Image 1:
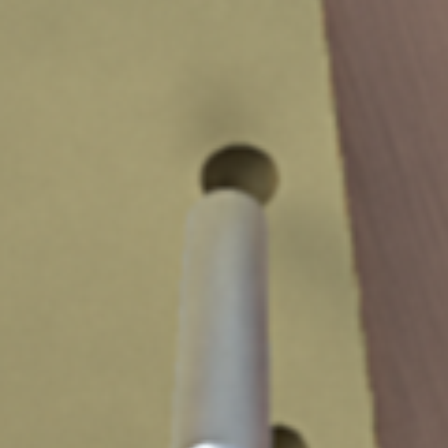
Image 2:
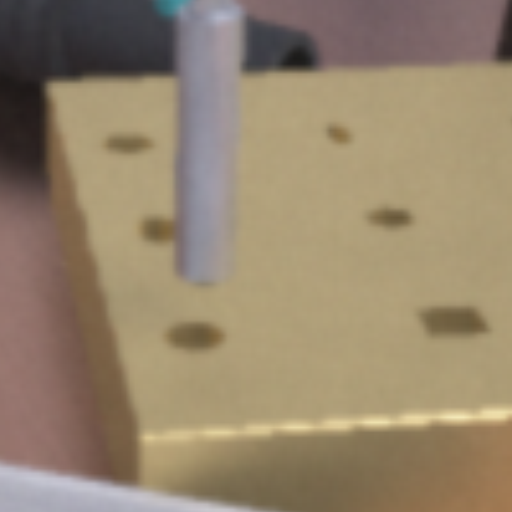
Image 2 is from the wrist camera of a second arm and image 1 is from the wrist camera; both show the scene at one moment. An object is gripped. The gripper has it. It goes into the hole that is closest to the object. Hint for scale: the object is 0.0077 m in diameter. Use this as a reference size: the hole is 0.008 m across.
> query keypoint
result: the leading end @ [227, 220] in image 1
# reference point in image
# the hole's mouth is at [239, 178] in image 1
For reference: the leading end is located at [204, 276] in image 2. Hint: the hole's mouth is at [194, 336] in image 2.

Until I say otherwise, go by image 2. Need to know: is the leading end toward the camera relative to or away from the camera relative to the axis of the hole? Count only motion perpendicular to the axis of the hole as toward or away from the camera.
toward
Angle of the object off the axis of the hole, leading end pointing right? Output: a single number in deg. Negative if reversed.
0
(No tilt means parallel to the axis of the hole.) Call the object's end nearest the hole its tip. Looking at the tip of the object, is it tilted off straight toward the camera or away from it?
Toward
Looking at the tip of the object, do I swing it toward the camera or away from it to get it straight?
Away
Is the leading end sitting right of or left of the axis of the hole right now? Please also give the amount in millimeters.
right, 1.2 mm
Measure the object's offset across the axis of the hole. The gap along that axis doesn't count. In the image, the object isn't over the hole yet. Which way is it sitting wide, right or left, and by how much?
Right, 1.2 mm
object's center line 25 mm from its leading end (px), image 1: [221, 413]
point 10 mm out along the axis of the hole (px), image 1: [239, 237]
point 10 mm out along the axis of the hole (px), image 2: [195, 263]
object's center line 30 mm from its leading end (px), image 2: [209, 35]
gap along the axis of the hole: 8.7 mm
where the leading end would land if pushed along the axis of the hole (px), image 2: [203, 339]
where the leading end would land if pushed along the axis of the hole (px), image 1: [228, 170]
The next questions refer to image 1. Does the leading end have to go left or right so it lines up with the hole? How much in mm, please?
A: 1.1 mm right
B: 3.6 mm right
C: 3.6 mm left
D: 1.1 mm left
A
